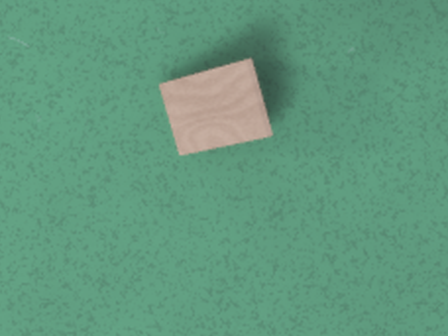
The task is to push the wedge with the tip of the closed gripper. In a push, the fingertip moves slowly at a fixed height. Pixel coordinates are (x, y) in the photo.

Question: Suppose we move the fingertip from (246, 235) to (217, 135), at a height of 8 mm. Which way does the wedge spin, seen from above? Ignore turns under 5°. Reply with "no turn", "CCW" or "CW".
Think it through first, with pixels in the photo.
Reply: In the photo, it goes mostly up.
The center of mass is at (226, 104).
The push's line passes left of the center of mass.
Pushing up, left of the center of mass, turns it clockwise.
Answer: CW
